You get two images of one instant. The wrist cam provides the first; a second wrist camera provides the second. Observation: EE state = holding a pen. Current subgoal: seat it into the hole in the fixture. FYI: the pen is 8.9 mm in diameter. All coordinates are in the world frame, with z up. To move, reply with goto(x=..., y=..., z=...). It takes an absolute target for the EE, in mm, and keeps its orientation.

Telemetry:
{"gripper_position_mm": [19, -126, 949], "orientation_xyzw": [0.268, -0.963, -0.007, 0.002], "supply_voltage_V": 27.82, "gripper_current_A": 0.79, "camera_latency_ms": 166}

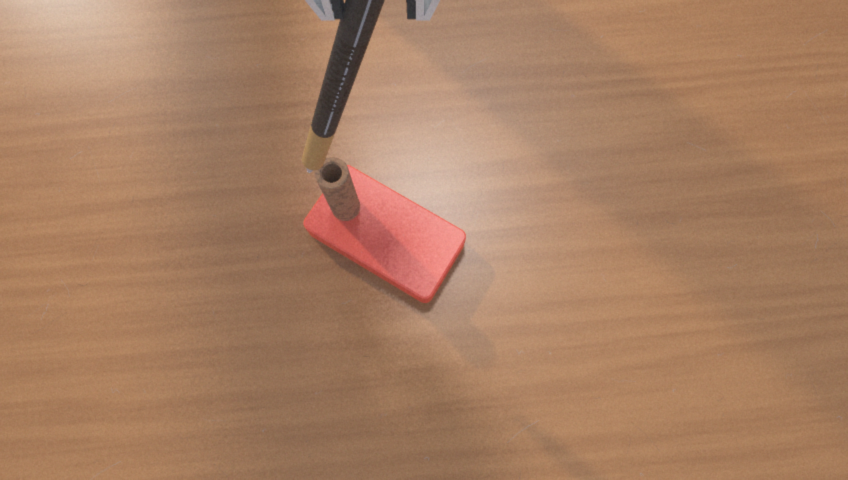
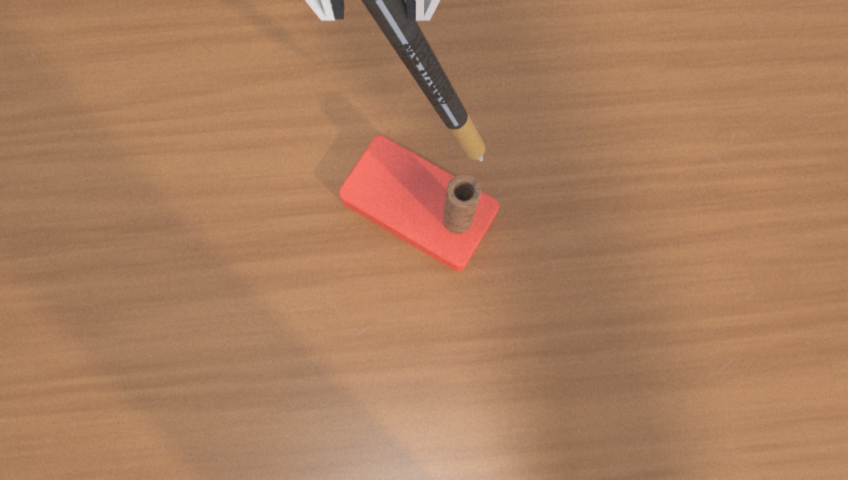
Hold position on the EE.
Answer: goto(x=19, y=-126, z=949)
